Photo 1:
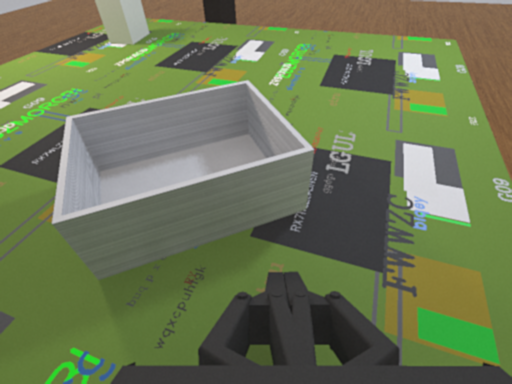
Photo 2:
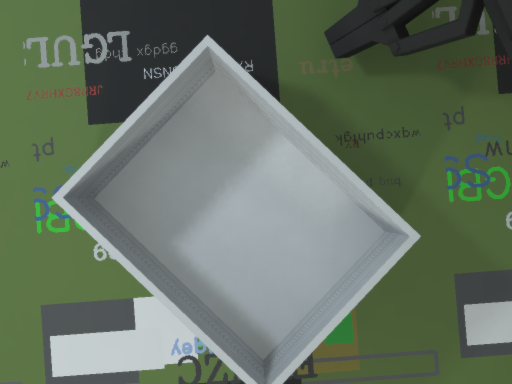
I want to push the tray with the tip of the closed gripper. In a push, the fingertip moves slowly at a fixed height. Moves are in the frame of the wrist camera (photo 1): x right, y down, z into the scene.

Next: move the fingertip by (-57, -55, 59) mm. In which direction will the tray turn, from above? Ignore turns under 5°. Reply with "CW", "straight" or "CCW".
straight
